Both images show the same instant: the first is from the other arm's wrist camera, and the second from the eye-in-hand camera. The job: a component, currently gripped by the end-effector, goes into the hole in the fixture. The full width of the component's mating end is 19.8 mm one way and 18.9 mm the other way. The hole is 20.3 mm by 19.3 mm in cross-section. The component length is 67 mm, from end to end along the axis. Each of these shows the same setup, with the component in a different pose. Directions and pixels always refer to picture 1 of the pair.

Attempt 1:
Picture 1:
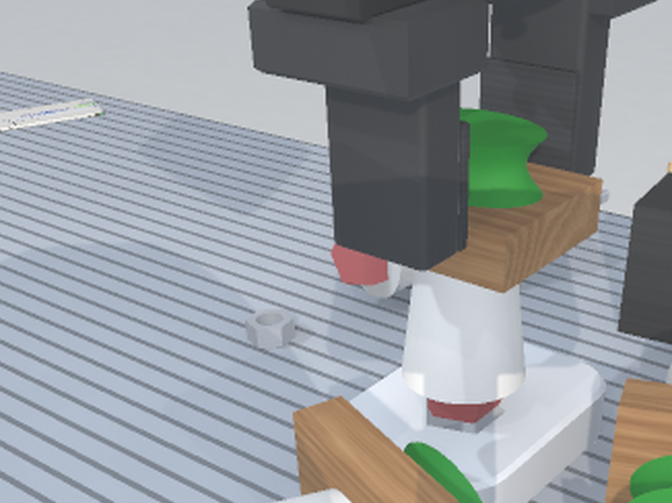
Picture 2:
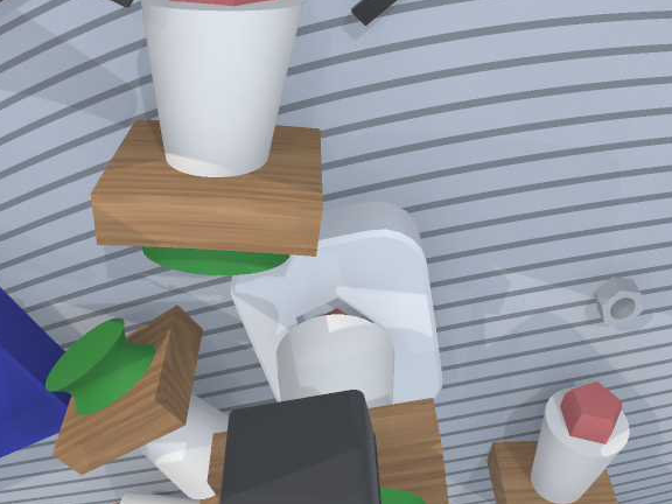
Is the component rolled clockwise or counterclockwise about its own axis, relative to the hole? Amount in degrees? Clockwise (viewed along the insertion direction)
0.0°
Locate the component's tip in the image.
(462,405)
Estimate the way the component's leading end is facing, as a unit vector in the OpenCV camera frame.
[0.03, 0.79, 0.61]

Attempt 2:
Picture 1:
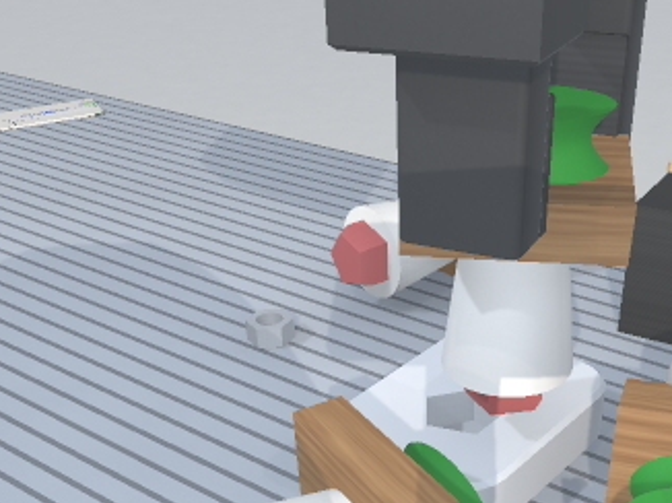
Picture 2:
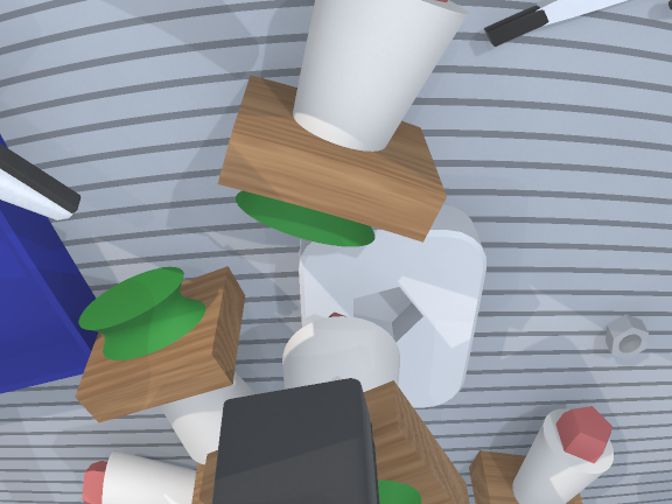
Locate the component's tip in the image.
(504,395)
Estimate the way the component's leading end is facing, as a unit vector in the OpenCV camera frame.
[0.03, 0.77, 0.64]

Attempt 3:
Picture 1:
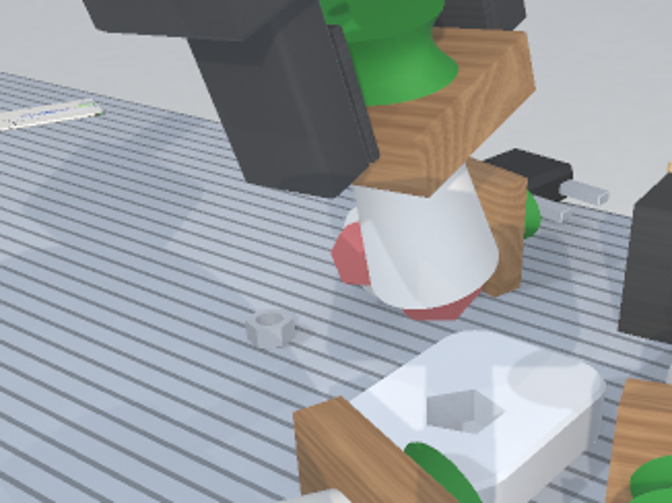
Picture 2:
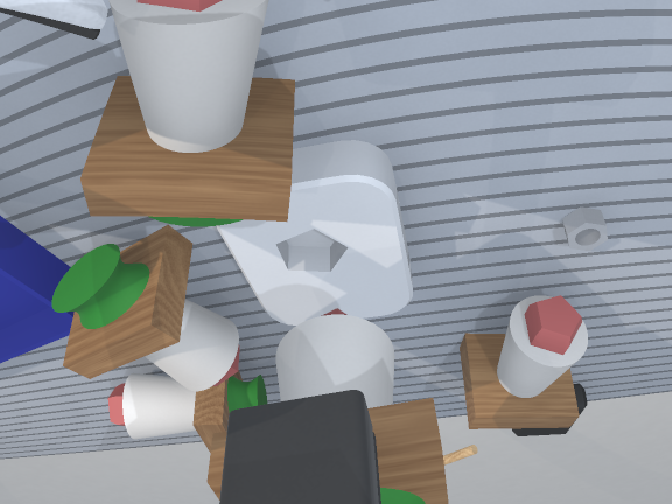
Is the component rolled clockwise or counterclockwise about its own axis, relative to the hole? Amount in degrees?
0.0°
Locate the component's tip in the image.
(443,300)
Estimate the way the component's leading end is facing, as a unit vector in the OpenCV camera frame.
[0.27, 0.65, 0.71]

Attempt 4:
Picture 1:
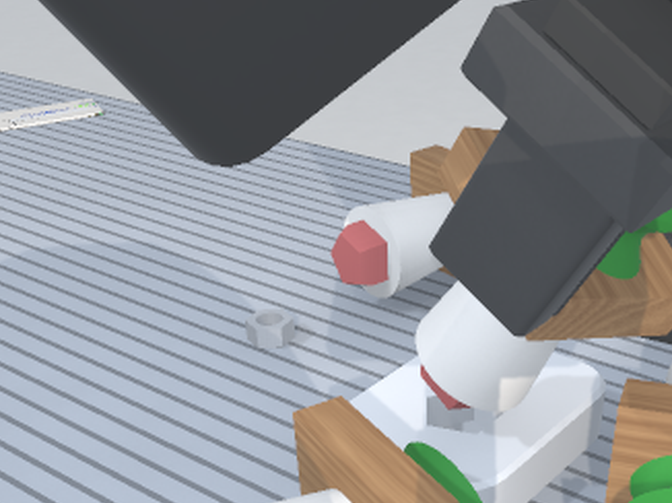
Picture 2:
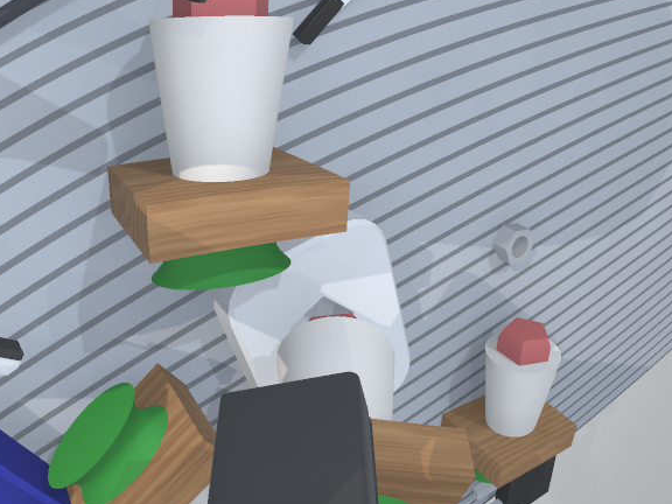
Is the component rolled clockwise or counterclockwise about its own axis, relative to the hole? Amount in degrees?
clockwise, 24.2°
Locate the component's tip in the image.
(454,383)
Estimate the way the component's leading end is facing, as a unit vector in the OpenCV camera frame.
[-0.40, 0.52, 0.75]

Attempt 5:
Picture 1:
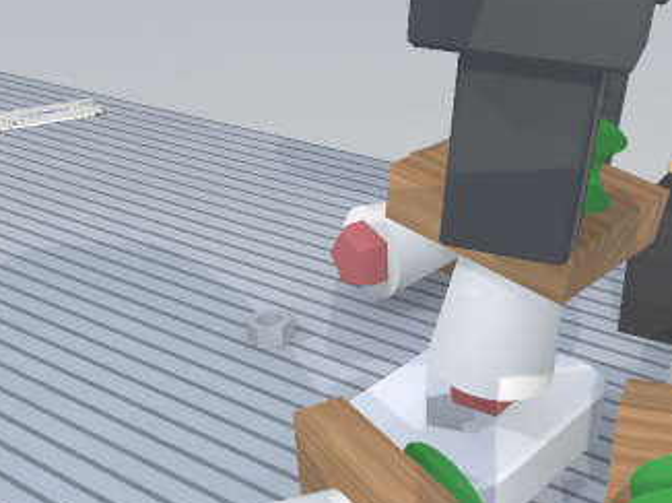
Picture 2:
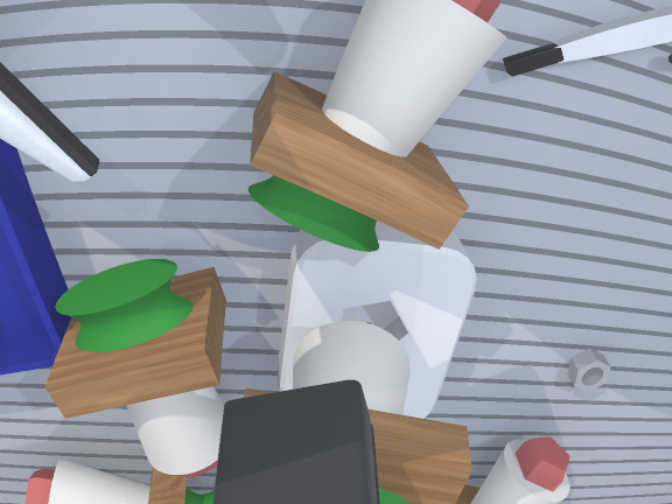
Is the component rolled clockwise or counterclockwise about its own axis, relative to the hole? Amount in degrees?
clockwise, 0.6°
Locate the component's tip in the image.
(483,393)
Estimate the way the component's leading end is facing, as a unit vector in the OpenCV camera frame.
[-0.10, 0.72, 0.69]

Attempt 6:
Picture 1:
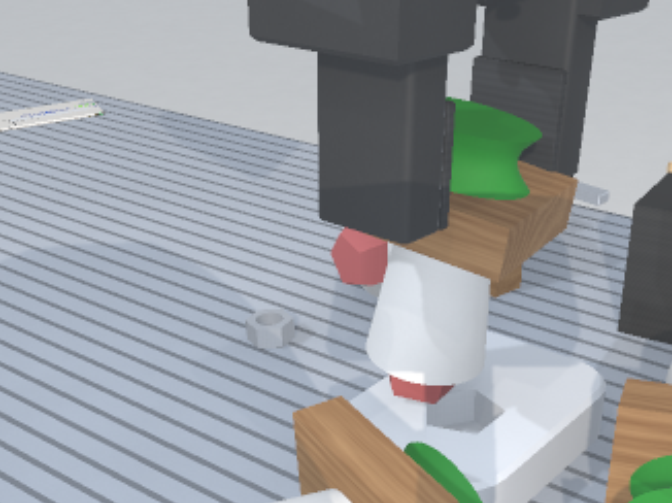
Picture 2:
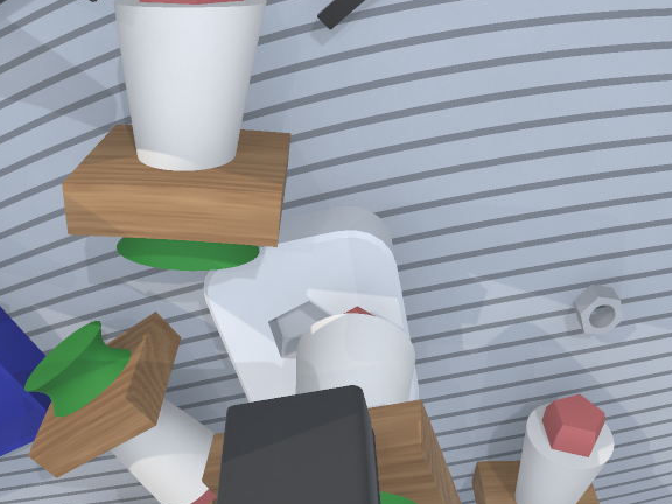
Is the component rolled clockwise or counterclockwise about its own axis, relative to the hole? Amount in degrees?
counterclockwise, 8.2°
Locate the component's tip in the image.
(419,385)
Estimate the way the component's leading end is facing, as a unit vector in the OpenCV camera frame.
[-0.11, 0.78, 0.62]
